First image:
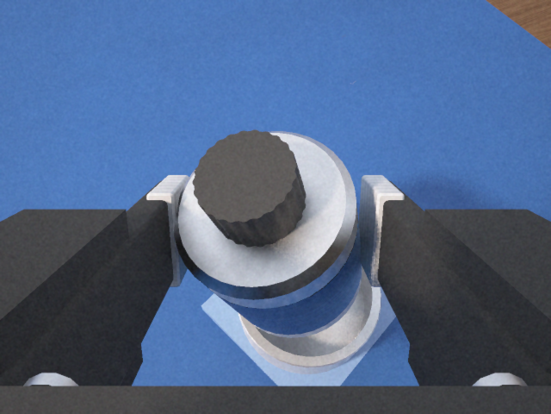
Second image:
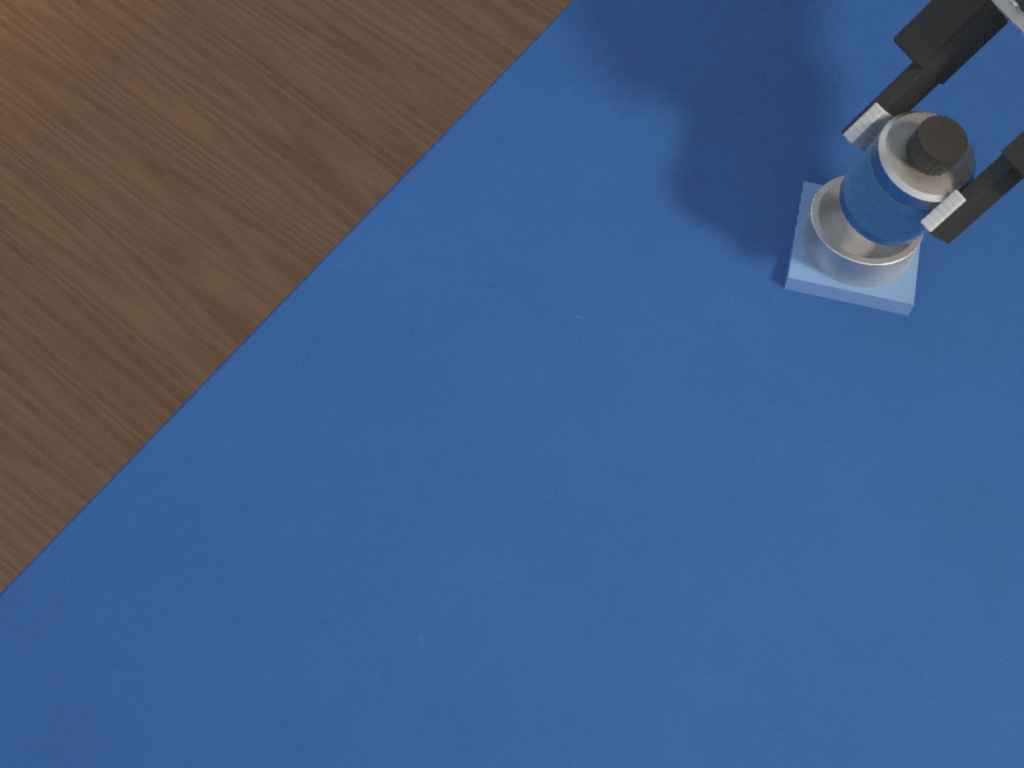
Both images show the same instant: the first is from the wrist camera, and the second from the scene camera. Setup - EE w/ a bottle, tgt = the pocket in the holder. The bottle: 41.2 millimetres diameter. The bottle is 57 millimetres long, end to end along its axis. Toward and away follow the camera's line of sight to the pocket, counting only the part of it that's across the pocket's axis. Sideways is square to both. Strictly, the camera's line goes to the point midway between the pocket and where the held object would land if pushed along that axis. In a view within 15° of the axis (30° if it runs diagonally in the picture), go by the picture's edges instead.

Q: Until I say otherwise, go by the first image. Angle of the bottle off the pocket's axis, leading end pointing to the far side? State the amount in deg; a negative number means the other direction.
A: 3
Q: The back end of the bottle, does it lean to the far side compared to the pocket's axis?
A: No
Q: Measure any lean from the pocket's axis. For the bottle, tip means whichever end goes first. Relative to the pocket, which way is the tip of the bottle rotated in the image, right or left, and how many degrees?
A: Right, 12 degrees
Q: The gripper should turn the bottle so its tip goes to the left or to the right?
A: So the tip goes to the left.
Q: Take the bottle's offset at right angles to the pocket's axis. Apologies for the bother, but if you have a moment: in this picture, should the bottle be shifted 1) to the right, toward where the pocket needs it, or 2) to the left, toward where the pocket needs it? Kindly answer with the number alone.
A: 1
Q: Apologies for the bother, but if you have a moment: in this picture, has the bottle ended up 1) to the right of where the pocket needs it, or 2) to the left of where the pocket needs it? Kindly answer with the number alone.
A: 2
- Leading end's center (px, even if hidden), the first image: [294, 270]
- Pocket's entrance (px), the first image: [308, 289]
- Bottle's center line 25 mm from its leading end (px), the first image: [278, 238]
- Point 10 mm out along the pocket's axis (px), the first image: [310, 280]
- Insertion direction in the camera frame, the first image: [0.00, 0.48, 0.88]
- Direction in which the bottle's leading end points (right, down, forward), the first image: [0.21, 0.46, 0.86]
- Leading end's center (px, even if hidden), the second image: [883, 204]
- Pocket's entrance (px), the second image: [867, 217]
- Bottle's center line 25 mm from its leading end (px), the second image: [908, 177]
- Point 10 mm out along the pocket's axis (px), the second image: [873, 204]
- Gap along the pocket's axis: 16.4 mm
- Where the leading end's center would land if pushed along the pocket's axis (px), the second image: [873, 227]
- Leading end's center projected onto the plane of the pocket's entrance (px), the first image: [292, 286]
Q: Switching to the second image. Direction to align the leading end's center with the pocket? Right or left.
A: Left
